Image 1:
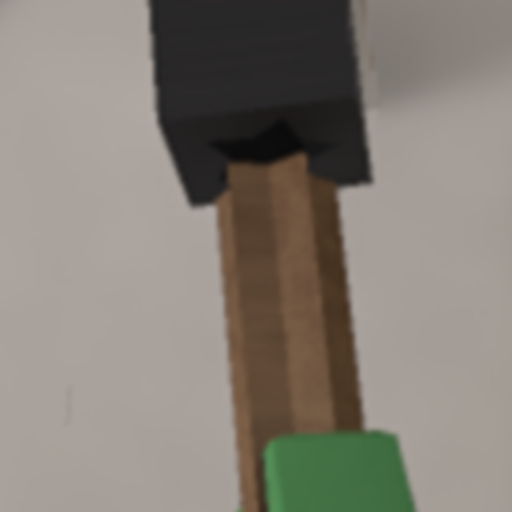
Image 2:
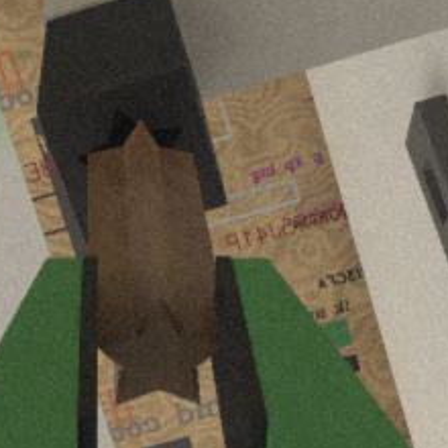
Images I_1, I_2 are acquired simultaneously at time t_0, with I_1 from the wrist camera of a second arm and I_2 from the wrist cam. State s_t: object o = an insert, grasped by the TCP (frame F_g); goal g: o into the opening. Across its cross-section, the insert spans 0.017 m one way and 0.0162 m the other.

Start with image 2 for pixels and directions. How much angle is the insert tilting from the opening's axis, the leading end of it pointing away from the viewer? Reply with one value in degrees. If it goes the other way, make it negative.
0.0
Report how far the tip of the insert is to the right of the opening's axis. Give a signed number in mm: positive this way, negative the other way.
+0.8
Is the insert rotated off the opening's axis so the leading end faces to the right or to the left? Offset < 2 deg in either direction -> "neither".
neither
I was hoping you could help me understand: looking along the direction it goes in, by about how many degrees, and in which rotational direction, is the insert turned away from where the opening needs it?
17.9° clockwise
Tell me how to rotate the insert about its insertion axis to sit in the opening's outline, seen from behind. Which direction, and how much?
Counterclockwise, 17.9 degrees
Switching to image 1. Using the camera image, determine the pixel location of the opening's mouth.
x=270, y=154
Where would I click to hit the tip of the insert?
x=273, y=178
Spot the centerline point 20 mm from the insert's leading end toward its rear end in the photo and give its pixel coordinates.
x=286, y=309
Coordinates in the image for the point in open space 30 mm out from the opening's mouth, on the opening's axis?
x=289, y=352
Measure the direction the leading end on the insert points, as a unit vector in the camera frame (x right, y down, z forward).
[-0.15, -0.89, 0.42]
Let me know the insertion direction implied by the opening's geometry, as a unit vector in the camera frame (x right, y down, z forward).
[-0.15, -0.89, 0.42]
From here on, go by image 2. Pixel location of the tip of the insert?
x=139, y=166
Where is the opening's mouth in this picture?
x=134, y=159
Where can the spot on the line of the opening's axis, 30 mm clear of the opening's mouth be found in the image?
x=142, y=252
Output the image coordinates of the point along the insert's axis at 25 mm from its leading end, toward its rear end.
x=147, y=244
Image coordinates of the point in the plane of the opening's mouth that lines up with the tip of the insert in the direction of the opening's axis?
x=138, y=157
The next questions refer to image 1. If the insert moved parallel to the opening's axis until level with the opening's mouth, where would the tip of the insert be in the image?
x=270, y=157
